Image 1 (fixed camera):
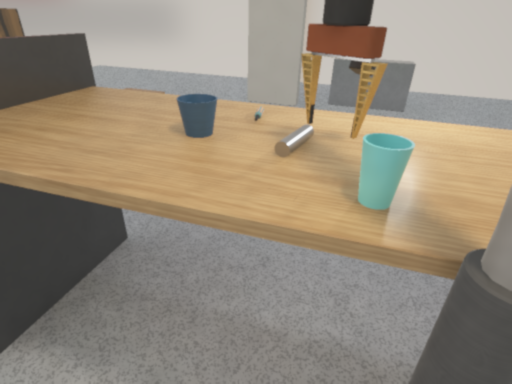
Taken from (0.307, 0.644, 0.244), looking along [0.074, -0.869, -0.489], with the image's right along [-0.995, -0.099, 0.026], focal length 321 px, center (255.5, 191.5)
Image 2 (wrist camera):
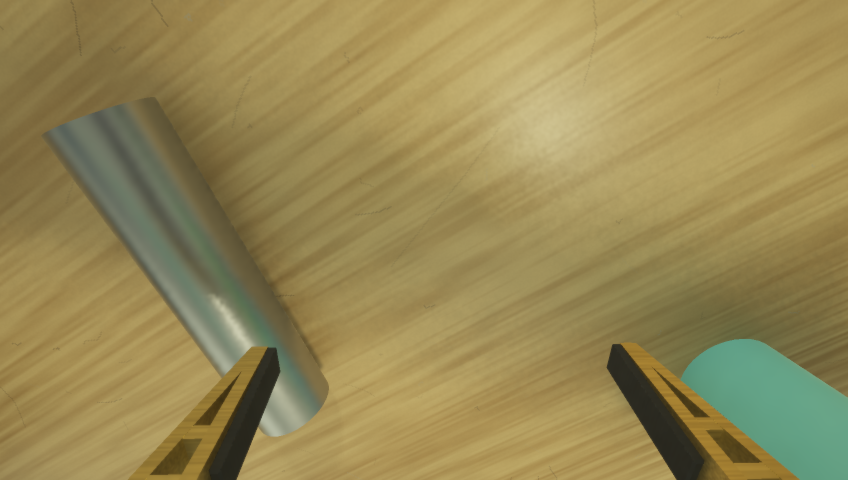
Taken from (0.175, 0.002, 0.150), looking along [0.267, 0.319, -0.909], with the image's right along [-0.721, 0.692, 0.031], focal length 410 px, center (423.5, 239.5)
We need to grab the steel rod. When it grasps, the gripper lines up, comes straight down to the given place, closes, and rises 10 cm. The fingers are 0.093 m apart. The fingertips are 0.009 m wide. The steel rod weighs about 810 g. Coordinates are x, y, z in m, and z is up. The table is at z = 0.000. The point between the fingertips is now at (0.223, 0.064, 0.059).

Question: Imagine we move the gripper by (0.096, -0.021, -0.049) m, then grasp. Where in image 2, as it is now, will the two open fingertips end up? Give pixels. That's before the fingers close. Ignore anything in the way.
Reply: (132, 379) and (349, 376)

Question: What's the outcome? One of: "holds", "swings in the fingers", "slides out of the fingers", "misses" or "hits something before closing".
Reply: swings in the fingers
